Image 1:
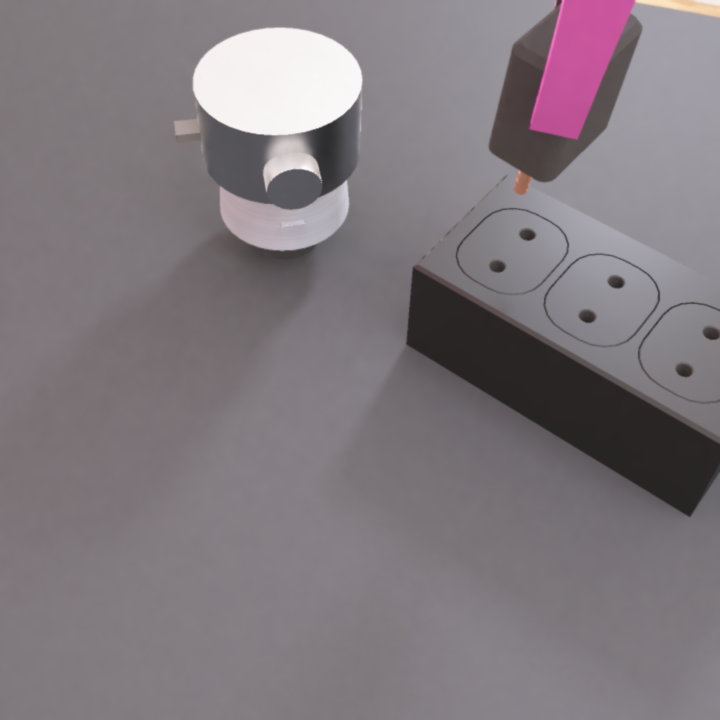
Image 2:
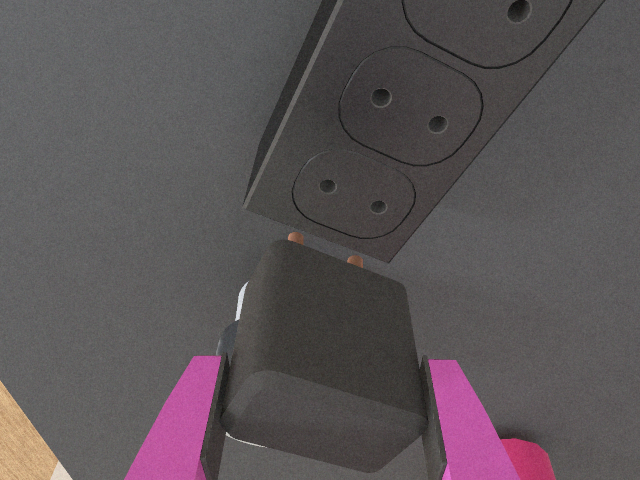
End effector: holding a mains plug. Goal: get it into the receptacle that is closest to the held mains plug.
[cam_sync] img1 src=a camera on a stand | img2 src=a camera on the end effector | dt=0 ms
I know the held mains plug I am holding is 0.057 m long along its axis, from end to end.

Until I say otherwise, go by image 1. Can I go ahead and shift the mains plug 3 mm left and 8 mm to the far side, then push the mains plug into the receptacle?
Not yet. That move goes the wrong way. Tilt the mains plug's tail end 4 degrees left and 2 degrees to the far side, pivoting on its tip. Shift the mains plug 3 mm left and 8 mm to the near side. Then slide it straight in.
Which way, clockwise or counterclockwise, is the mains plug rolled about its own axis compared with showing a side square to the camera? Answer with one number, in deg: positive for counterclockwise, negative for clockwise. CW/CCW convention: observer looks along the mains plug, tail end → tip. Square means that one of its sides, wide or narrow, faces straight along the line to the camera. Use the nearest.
-21
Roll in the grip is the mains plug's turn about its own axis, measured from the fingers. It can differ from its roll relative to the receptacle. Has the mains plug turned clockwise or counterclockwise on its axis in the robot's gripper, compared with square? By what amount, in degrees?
26 degrees clockwise
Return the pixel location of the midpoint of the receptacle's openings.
x=512, y=250
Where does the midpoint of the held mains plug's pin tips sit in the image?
x=536, y=175
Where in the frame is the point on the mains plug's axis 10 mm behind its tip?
x=543, y=153
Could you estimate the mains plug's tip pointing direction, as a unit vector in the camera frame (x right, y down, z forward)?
[-0.08, 0.56, 0.82]
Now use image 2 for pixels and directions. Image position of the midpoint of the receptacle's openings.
x=353, y=197
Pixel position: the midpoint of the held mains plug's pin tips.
x=326, y=248
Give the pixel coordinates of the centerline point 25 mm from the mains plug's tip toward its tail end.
x=325, y=313
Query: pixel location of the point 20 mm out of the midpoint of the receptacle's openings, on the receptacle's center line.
x=353, y=238
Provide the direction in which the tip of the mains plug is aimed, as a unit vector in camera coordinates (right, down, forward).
[0.02, -0.63, 0.78]
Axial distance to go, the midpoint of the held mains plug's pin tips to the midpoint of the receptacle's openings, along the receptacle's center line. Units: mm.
28 mm
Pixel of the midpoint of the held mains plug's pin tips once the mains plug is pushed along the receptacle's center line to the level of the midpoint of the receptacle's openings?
x=329, y=189
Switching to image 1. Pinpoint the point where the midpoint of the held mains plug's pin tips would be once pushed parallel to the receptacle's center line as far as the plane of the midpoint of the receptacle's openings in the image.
x=524, y=235
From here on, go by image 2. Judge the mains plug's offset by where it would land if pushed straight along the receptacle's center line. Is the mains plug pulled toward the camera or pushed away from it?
pulled
